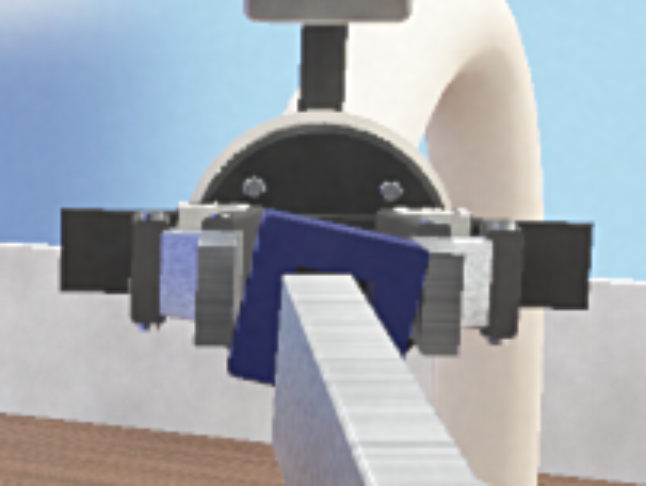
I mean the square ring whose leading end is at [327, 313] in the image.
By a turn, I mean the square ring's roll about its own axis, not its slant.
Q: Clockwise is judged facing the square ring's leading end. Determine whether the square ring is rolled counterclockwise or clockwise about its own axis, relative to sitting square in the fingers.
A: Clockwise
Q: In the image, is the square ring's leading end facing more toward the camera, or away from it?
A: Toward
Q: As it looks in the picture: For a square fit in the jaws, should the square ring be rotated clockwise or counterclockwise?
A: Counterclockwise
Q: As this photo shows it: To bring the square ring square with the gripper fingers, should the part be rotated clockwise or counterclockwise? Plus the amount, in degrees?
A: Counterclockwise, 11 deg
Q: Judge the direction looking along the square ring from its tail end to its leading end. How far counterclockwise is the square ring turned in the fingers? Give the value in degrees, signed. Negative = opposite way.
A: 11
